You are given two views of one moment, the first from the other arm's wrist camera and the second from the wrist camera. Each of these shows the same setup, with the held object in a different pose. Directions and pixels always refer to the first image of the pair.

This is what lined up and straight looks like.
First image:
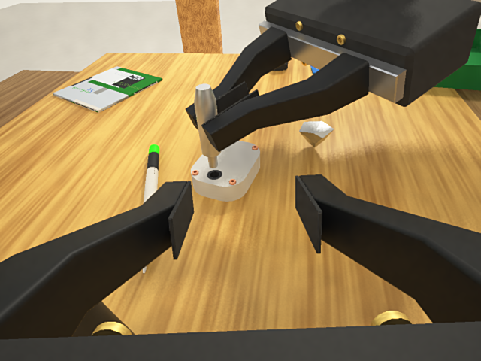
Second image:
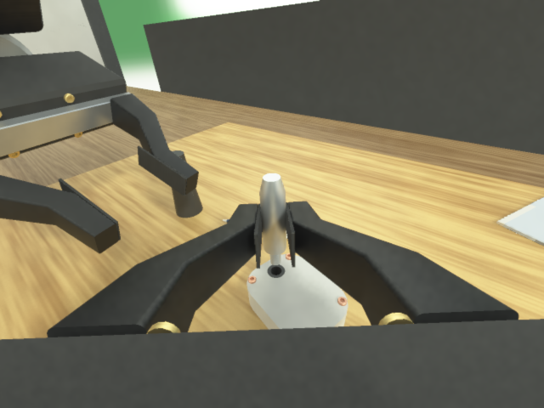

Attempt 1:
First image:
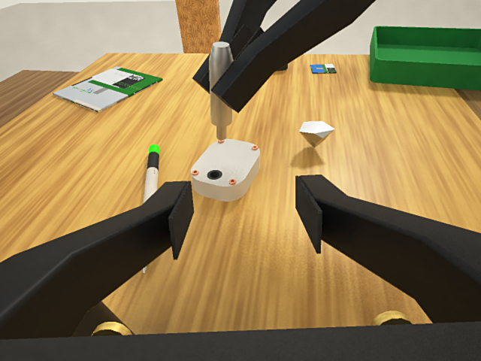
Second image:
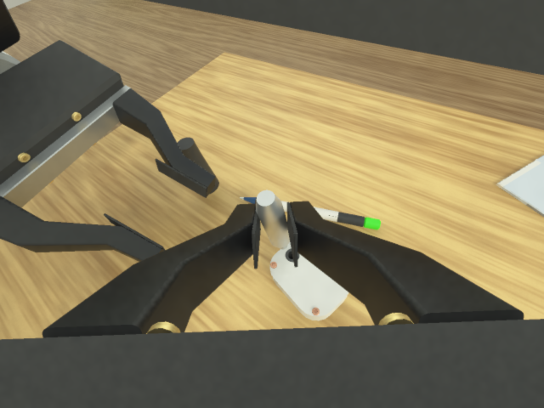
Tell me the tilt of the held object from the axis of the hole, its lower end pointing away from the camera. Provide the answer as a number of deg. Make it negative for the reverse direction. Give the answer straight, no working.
2
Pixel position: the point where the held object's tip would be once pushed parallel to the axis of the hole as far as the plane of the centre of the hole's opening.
(225, 175)
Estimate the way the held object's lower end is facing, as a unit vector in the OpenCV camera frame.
[-0.03, 0.74, 0.67]
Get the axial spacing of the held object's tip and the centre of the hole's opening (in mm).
27

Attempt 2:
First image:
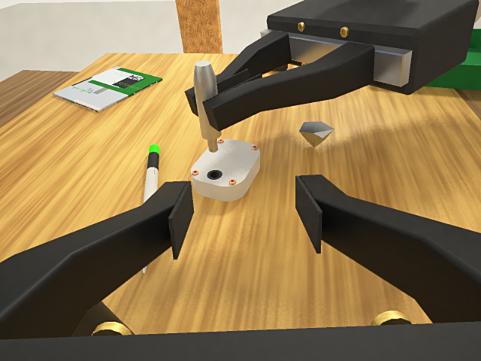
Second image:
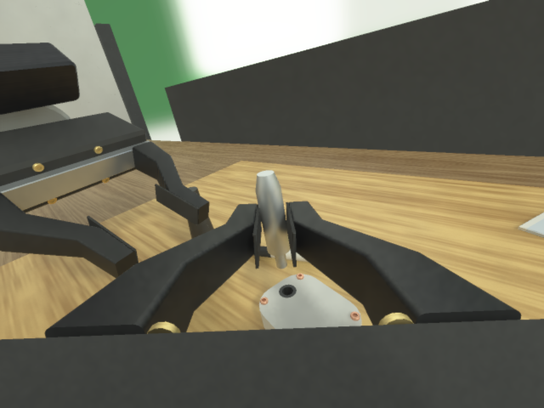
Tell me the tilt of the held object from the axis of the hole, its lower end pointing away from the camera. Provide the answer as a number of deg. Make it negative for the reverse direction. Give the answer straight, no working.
0
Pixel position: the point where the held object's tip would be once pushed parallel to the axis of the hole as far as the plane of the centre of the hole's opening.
(216, 174)
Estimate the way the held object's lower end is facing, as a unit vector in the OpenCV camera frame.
[0.05, 0.75, 0.66]
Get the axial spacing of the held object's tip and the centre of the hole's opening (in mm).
18

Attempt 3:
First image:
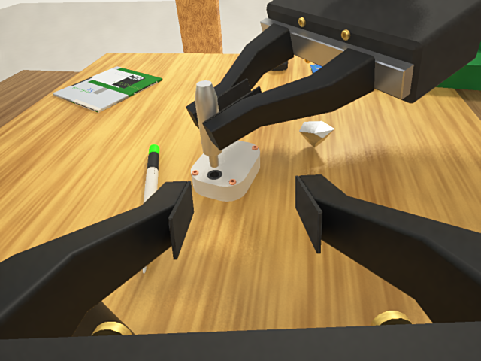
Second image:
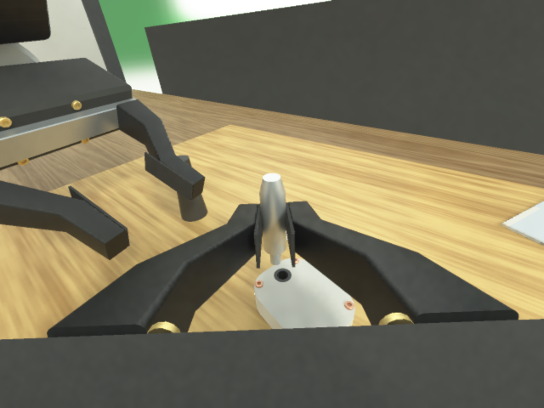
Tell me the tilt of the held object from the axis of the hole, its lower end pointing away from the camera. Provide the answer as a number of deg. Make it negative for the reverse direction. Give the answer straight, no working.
0
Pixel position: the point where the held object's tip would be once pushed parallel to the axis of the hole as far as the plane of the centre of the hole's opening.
(216, 178)
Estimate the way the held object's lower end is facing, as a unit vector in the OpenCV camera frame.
[0.05, 0.76, 0.65]
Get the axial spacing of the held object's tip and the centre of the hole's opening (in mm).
9
